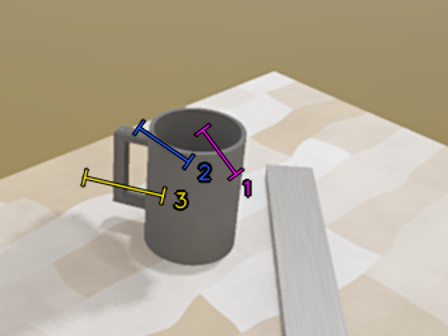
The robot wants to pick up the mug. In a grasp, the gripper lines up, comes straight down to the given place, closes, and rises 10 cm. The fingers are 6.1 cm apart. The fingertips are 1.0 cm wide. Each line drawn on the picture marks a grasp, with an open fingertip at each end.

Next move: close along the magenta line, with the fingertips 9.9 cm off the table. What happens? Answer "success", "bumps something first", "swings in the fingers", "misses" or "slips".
misses
